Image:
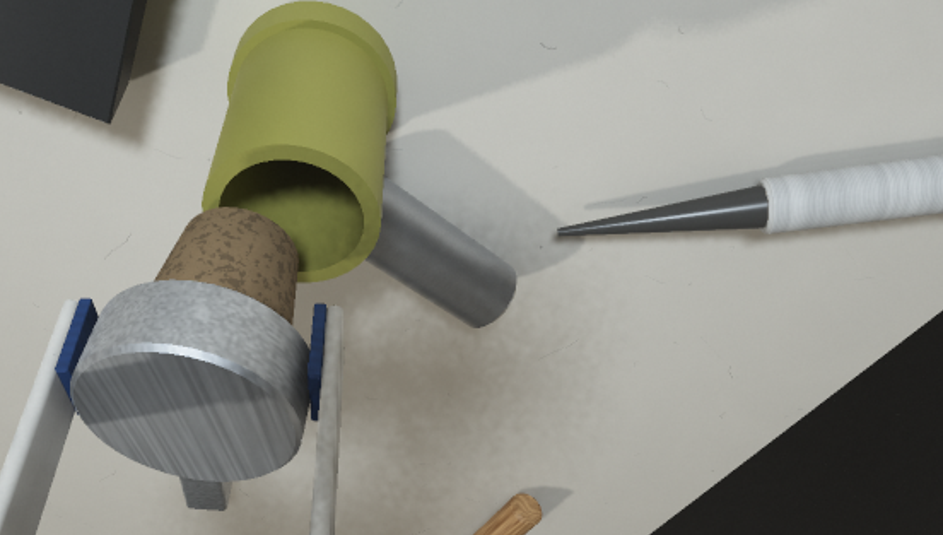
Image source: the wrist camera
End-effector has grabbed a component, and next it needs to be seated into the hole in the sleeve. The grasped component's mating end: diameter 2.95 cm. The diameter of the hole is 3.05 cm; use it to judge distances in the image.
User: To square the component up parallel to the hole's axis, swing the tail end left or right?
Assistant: right

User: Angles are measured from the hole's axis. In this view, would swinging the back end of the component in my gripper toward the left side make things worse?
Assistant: Yes

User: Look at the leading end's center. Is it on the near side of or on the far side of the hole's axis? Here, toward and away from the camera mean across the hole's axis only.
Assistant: far side

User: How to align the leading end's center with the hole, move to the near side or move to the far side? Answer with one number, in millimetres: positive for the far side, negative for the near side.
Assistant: -8.3

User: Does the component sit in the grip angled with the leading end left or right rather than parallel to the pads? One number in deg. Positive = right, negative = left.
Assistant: 5

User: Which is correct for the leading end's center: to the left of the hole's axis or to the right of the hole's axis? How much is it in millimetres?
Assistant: 9.0 mm left
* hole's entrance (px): [291, 219]
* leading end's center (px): [240, 253]
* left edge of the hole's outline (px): [219, 203]
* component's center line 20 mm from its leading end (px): [218, 323]
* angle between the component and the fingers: 5°
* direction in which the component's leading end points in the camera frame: [0.12, -0.76, 0.63]
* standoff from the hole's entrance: 4.5 mm
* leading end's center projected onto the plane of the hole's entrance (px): [243, 239]
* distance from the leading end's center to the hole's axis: 12.2 mm
